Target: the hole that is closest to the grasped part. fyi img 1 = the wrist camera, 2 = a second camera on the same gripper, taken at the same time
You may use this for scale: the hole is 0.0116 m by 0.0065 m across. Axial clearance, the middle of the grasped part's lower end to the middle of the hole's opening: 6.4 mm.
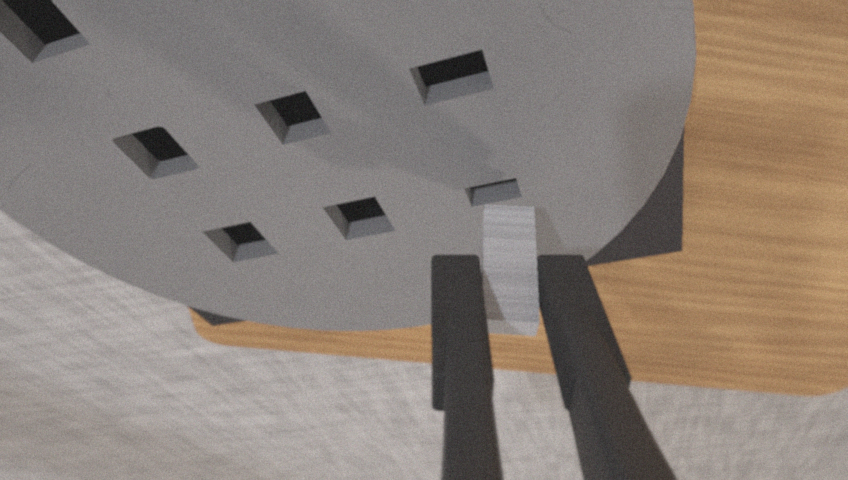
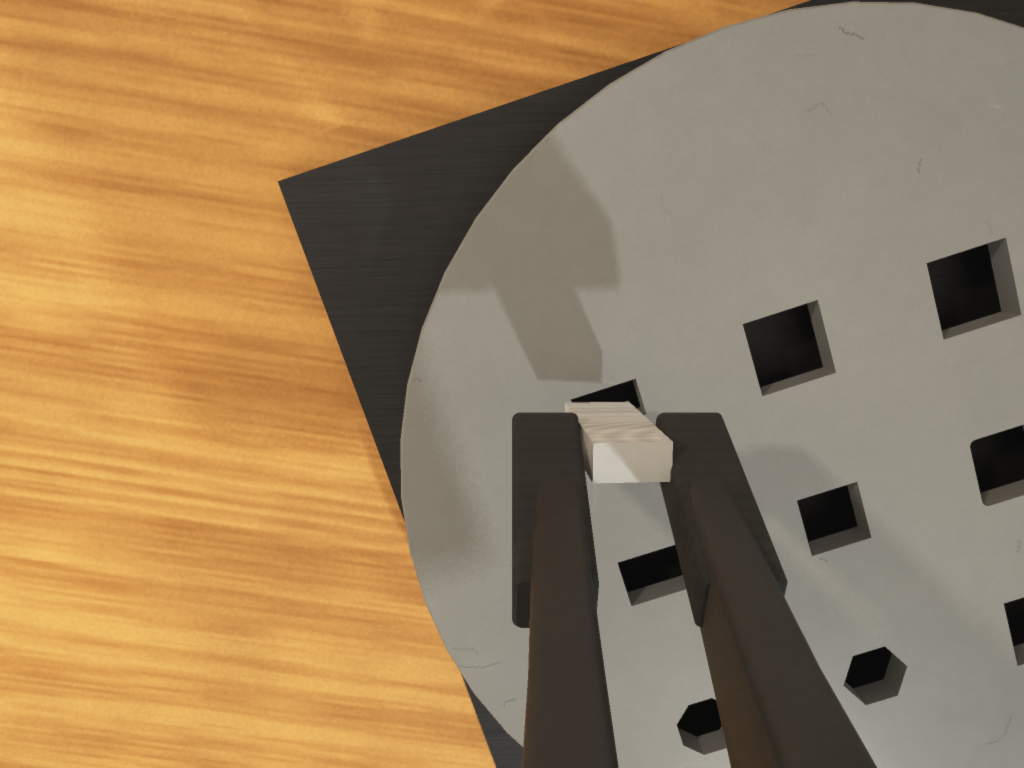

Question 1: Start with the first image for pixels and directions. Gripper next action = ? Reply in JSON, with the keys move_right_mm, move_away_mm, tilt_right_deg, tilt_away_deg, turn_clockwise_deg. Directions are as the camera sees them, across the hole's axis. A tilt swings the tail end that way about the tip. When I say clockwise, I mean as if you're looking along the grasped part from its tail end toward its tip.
{"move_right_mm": -2.8, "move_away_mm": 0.1, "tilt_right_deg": 3, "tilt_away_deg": -1, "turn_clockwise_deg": -18}
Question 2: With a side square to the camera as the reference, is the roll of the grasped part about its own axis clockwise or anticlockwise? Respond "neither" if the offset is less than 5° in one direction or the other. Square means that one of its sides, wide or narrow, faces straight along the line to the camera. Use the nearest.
clockwise
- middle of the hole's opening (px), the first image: (493, 192)
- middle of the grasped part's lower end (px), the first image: (507, 213)
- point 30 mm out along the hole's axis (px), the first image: (500, 311)
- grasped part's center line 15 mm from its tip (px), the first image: (508, 272)
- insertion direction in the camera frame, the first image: [0.02, -0.79, 0.61]
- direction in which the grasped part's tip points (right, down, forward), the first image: [0.07, -0.80, 0.60]
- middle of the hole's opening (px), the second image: (608, 406)
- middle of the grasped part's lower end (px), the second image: (596, 418)
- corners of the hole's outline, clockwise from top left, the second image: (570, 399), (635, 378), (646, 414), (581, 434)
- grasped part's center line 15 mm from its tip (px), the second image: (614, 440)
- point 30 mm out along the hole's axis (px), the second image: (639, 456)
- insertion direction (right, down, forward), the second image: [-0.02, -0.19, 0.98]
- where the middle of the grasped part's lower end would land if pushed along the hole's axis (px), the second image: (592, 409)
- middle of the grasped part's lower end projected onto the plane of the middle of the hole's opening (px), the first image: (506, 191)
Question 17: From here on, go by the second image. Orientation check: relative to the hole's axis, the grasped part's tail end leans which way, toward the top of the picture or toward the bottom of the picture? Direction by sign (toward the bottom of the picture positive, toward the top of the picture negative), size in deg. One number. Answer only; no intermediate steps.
-1
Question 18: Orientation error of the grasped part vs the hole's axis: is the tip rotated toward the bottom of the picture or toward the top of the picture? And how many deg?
1° down
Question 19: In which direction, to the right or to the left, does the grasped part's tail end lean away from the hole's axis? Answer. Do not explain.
right
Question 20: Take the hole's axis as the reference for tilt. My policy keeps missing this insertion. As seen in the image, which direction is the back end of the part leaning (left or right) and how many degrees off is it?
Right, 3 degrees
